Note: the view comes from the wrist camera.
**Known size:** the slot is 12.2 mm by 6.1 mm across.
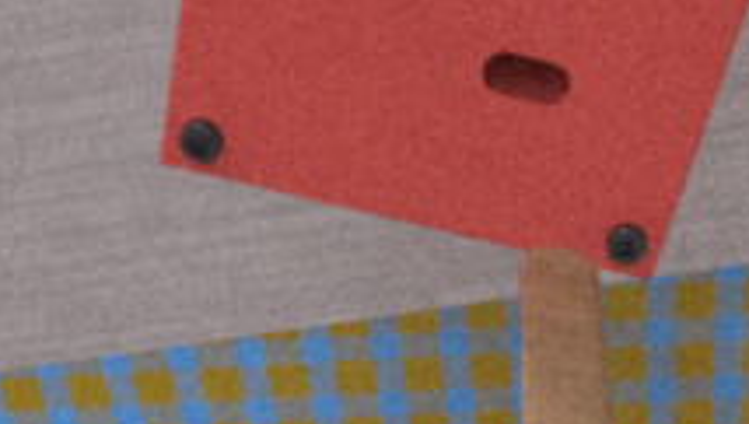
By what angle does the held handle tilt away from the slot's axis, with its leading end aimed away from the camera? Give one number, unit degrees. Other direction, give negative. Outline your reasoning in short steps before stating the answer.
If it were straight, the held handle would be seen about 29° from end-on
It's seen about 26° from end-on
Its tail end leans 29 - 26 = 3° toward the camera, so its leading end points away from the camera
So: 3
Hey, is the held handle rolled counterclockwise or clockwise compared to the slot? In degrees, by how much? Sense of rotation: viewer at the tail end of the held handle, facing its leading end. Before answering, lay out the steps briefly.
Across its leading end, its midline runs from [535, 253] to [582, 261]
Matched to the slot, that would run from [536, 251] to [581, 262]
So it's rolled about 4° counterclockwise
So: counterclockwise, 4 deg
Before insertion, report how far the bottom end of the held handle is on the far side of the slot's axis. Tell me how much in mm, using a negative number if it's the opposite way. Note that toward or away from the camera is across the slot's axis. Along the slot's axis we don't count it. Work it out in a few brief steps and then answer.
Leading end at [559, 257], slot at [526, 78]
Gap along the axis ≈ 9.5 mm
Pushed straight in, it lands at [557, 225]
Its miss has a component of 147.2 px away from the camera
Scale that way ≈ 6.68 px/mm
Offset = 147.2 / 6.68 = 22.0 mm
So: 22.0
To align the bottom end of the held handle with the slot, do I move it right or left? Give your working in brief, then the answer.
Leading end at [559, 257], slot at [526, 78]
Gap along the axis ≈ 9.5 mm
Pushed straight in, it lands at [557, 225]
Its miss has a component of 27.4 px right
Scale that way ≈ 7.14 px/mm
Offset = 27.4 / 7.14 = 3.8 mm
So: left
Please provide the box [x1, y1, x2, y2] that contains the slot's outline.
[482, 51, 570, 105]
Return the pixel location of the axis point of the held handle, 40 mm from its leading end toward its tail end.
[566, 403]
